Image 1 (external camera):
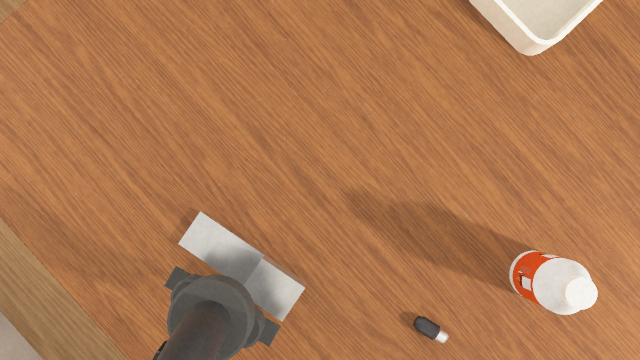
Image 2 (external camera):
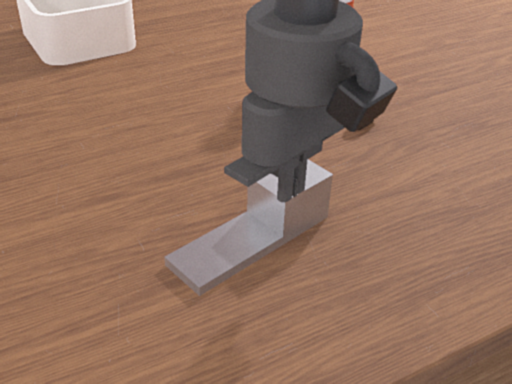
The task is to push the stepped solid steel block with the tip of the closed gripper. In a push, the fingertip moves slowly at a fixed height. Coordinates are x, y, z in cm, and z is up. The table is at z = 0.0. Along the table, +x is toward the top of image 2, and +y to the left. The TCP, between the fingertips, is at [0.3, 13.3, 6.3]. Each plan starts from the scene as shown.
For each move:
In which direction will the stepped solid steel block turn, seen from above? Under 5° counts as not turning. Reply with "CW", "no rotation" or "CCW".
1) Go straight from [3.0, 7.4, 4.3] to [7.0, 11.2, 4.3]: CCW
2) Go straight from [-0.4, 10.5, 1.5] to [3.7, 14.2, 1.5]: no rotation
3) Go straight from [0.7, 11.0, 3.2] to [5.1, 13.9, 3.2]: CCW
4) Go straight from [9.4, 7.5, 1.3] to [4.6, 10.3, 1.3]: CW
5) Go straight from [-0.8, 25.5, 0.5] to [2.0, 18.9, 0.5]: CCW
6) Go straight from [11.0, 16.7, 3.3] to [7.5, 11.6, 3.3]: CW
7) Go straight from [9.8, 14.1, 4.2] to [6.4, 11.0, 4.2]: CW
